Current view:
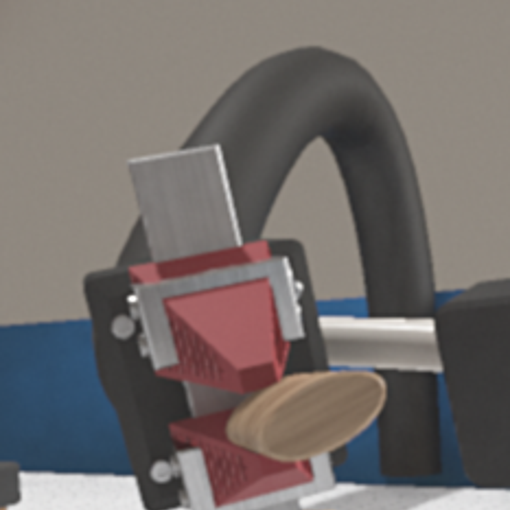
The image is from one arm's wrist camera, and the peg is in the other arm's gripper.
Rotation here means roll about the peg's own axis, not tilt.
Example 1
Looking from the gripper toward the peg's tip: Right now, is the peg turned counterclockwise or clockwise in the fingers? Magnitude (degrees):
Clockwise, 15°
